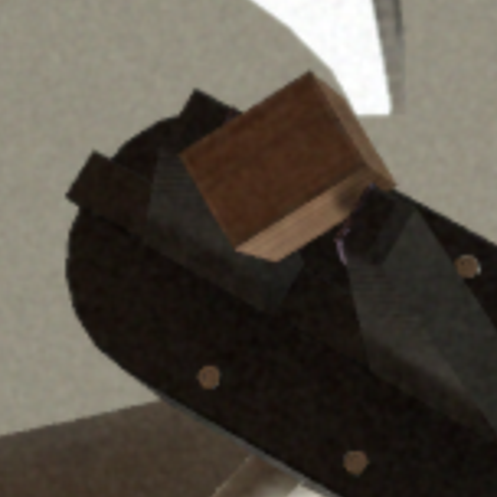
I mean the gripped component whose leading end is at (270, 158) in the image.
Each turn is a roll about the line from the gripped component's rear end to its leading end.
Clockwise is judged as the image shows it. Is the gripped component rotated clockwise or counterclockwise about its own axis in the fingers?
Clockwise

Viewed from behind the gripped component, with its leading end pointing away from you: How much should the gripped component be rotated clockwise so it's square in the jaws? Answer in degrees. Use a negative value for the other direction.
+30

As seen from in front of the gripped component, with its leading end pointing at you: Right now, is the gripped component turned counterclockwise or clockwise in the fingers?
Clockwise

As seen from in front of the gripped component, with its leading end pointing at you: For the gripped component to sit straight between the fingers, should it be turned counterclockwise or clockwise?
Counterclockwise
